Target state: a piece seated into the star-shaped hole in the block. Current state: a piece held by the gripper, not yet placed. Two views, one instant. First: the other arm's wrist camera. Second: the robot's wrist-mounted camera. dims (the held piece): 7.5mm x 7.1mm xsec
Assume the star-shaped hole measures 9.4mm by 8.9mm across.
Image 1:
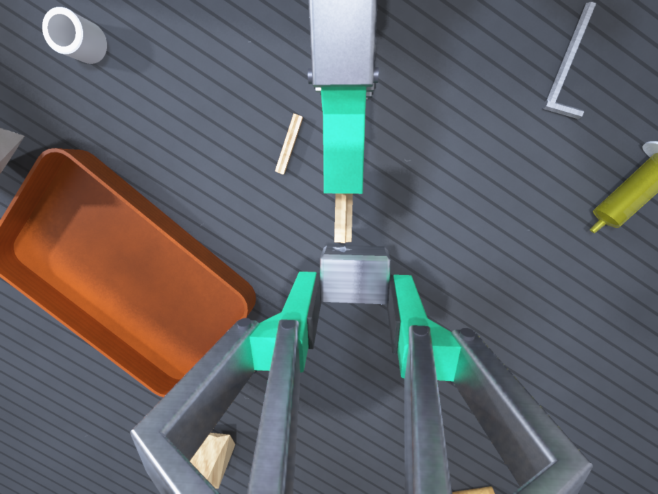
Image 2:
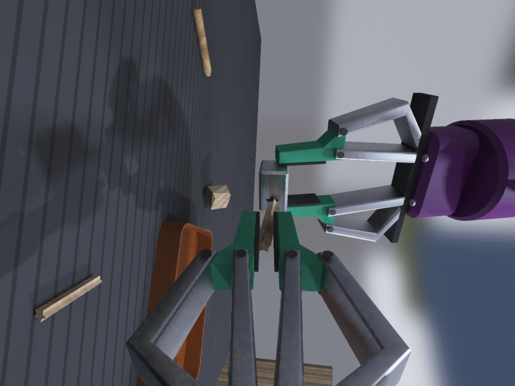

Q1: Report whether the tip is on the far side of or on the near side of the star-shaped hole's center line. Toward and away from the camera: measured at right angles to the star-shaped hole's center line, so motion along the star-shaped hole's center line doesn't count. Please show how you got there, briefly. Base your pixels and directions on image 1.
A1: Image 1: tip at (342, 241), star-shaped hole at (341, 249)
Image 2: tip at (274, 204), star-shaped hole at (271, 201)
Let g be the gap along the axis, d the offset away from image 1's camera, and s the offset to the right in image 1
s ≈ 0.4 mm
In image 1 it looks 3.4 mm out along the axis: 0.96 g + 0.27 d = 3.4
In image 2 it looks 1.7 mm across the axis (right is positive): -0.99 d - 0.1 s = 1.7
Solving: g = 4.0 mm, d = -1.8 mm
=> Near side
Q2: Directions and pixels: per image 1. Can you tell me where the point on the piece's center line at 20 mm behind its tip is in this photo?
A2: (343, 194)
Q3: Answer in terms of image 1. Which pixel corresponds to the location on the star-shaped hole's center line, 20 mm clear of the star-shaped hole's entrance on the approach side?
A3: (341, 203)
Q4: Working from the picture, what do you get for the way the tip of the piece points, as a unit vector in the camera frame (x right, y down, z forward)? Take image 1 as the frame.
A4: [-0.02, 0.98, 0.18]
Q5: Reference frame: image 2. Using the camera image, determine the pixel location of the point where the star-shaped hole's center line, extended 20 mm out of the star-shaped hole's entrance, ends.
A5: (270, 217)
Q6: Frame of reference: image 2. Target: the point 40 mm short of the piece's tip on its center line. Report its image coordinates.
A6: (264, 241)
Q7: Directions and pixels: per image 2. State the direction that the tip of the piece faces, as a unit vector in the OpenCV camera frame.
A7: [0.18, -0.45, 0.88]
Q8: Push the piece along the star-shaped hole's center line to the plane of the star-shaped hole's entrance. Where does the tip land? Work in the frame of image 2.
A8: (274, 201)
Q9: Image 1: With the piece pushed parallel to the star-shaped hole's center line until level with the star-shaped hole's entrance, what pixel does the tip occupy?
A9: (342, 250)
